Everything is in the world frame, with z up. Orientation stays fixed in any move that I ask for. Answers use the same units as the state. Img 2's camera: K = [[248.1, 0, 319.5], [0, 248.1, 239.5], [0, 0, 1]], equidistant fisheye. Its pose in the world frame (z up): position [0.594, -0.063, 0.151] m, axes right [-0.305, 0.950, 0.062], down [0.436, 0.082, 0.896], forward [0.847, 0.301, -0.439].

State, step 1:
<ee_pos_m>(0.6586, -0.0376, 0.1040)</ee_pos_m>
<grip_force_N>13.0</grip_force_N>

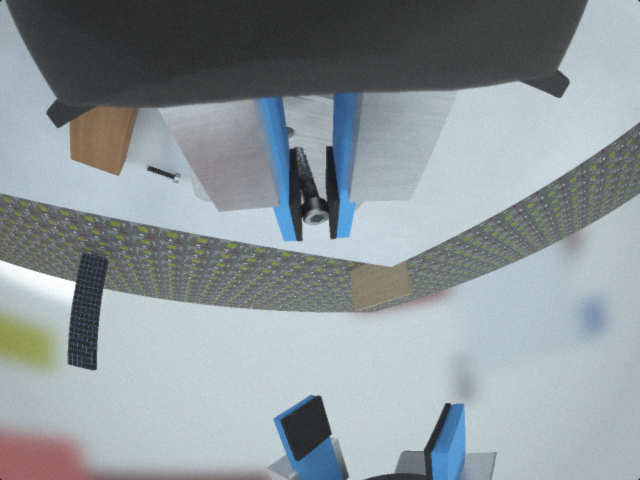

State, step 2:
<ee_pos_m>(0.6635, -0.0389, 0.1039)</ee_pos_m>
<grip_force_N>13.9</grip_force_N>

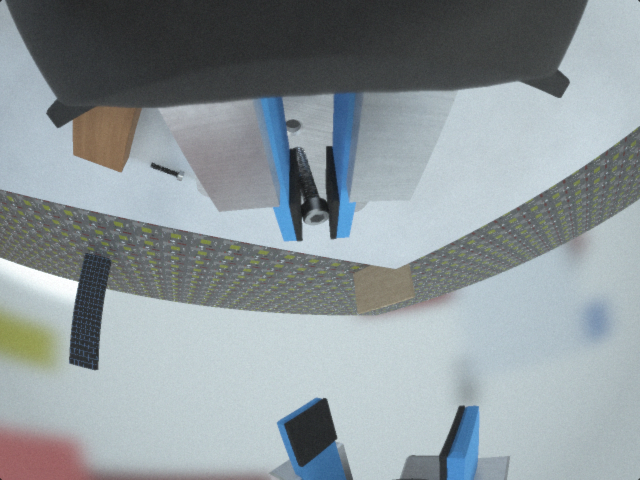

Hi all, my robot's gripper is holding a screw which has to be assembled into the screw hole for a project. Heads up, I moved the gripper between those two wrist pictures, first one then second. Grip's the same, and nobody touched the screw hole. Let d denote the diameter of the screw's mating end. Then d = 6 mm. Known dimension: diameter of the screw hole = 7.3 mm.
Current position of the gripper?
(0.6635, -0.0389, 0.1039)
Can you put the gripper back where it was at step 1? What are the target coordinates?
(0.6586, -0.0376, 0.1040)
